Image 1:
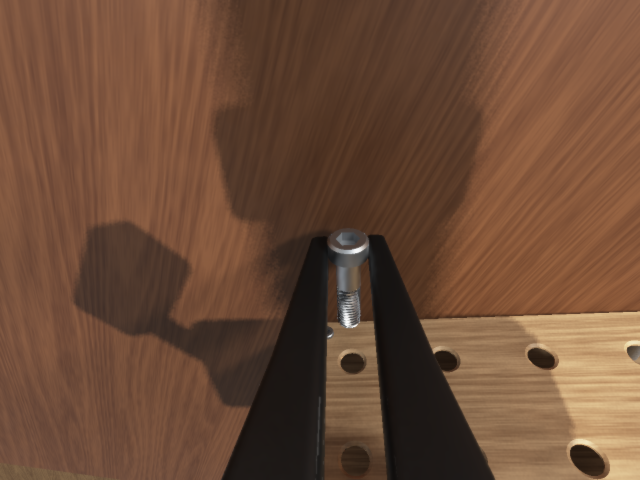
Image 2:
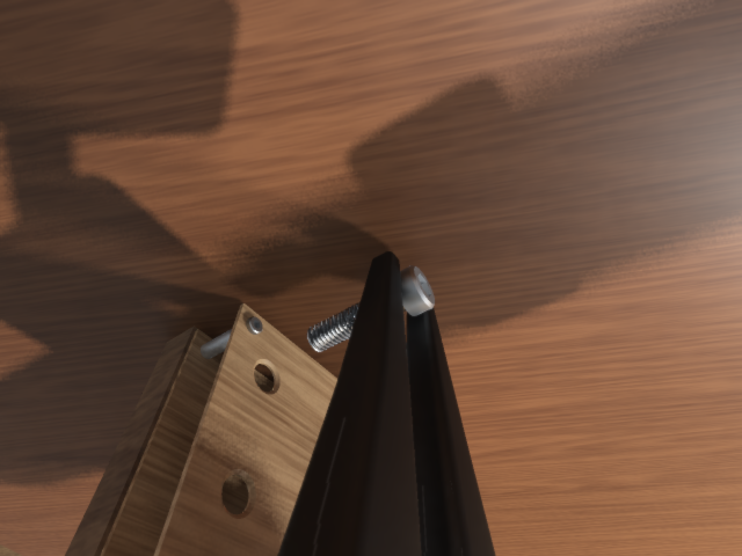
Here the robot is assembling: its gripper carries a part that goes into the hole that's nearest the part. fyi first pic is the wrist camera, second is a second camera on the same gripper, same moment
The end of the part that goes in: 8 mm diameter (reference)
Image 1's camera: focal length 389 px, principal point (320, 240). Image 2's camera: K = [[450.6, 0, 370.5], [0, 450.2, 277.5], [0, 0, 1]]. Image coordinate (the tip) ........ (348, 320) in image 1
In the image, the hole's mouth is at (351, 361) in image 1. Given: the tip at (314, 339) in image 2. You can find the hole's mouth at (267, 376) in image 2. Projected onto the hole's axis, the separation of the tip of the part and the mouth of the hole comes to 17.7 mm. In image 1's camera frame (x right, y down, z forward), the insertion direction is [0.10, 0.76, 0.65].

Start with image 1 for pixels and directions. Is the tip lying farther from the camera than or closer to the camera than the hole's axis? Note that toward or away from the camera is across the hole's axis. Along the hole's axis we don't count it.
Farther
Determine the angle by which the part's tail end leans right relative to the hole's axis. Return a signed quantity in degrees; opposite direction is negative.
3
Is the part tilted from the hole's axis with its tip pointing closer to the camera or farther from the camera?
Closer
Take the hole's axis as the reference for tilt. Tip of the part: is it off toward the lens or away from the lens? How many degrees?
Toward the lens, 4°
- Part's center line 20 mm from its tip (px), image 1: (348, 278)
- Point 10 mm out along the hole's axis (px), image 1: (350, 345)
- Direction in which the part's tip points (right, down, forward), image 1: [0.05, 0.80, 0.60]
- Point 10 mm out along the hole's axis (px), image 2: (292, 364)
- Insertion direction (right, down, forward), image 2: [-0.81, 0.43, 0.40]
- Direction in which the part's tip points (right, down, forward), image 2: [-0.84, 0.44, 0.33]
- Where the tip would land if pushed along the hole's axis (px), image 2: (270, 361)
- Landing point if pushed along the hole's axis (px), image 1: (351, 348)
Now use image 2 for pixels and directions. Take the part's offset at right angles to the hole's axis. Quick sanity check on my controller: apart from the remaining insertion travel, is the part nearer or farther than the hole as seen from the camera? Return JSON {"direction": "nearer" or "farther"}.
{"direction": "farther"}
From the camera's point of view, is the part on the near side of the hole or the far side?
The far side.
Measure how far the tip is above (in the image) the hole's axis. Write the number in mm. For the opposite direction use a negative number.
3.4
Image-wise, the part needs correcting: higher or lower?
Lower
